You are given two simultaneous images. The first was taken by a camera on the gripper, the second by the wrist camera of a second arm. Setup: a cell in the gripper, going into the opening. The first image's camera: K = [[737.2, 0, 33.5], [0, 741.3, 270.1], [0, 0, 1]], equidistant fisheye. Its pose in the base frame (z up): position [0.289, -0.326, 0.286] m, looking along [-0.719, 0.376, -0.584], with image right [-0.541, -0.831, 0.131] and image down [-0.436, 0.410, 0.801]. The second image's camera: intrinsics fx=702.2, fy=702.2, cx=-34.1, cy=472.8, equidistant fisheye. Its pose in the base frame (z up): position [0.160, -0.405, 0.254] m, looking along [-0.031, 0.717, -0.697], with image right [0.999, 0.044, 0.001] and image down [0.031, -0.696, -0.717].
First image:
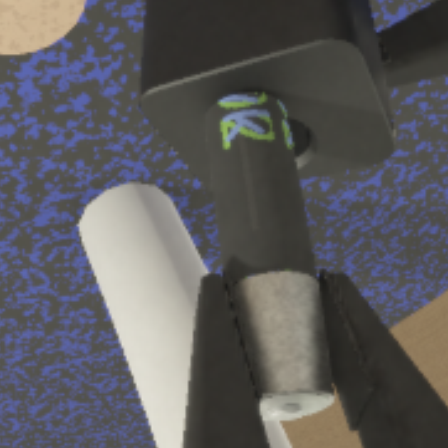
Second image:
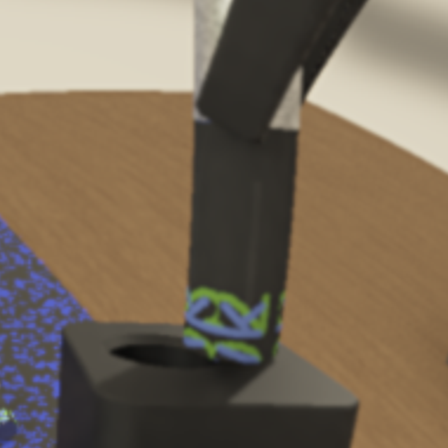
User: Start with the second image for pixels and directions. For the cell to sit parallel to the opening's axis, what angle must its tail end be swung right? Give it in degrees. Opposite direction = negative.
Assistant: 0.8
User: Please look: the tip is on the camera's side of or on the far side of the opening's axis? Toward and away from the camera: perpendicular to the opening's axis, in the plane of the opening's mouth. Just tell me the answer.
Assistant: far side
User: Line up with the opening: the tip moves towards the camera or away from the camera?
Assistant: towards
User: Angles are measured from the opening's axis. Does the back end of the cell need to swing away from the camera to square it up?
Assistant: Yes
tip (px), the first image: [244, 117]
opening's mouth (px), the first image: [268, 146]
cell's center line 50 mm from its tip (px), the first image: [285, 408]
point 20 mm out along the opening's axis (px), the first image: [271, 244]
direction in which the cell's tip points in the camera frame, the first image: [0.01, -0.90, 0.44]
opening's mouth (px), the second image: [163, 349]
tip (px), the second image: [230, 345]
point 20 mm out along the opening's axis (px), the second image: [173, 209]
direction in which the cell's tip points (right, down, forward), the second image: [0.05, 0.85, 0.53]
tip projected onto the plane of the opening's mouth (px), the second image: [230, 351]
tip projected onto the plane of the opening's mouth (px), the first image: [244, 113]
